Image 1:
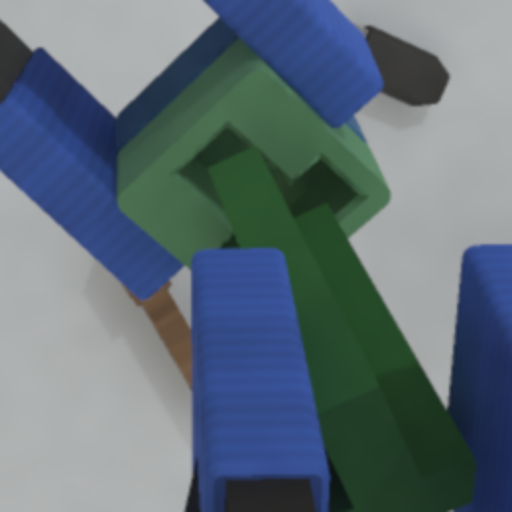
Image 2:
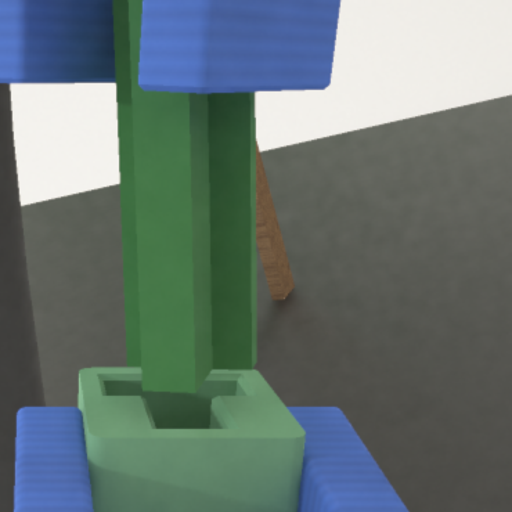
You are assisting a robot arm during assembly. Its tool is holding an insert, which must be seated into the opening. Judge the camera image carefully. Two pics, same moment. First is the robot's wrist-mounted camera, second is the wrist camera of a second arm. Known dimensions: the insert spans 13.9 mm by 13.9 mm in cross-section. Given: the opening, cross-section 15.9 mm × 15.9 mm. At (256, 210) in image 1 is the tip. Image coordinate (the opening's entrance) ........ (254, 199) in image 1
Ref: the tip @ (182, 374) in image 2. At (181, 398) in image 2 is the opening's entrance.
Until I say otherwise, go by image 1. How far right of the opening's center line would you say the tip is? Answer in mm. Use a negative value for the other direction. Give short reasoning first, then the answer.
Tip at (256, 210), opening at (254, 199)
Gap along the axis ≈ 2.9 mm
Pushed straight in, it lands at (253, 198)
Its miss has a component of 0.4 px left
Scale that way ≈ 9.47 px/mm
Offset = 0.4 / 9.47 = 0.0 mm
Final answer: 0.0
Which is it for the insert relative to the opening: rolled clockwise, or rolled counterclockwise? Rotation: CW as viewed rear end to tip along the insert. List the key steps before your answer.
Across its tip, its midline runs from (196, 238) to (318, 182)
Matched to the opening, that would run from (209, 255) to (305, 164)
So it's rolled about 21° clockwise
Final answer: Clockwise
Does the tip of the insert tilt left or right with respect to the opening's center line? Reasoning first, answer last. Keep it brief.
Tip at (256, 210)
30 mm back along its center line: (335, 380)
If it were straight, that would be at (297, 378)
The difference has a component of 36.3 px right
At about 12.27 px/mm, that's 36.3 / 12.27 = 3.0 mm
Its rear end leans asin(3.0 / 30) = 6° that way, so its tip points left
Final answer: Left
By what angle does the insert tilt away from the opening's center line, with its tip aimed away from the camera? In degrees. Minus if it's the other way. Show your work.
If it were straight, the insert would be seen about 28° from end-on
It's seen about 31° from end-on
Its rear end leans 31 - 28 = 3° away from the camera, so its tip points toward the camera
Final answer: -3
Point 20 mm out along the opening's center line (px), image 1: (278, 297)
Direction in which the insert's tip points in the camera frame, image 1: [-0.13, -0.42, 0.90]
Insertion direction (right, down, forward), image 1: [-0.03, -0.41, 0.91]
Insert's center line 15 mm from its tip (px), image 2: (179, 235)
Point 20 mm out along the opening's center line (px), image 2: (192, 216)
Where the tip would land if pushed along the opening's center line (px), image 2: (181, 399)
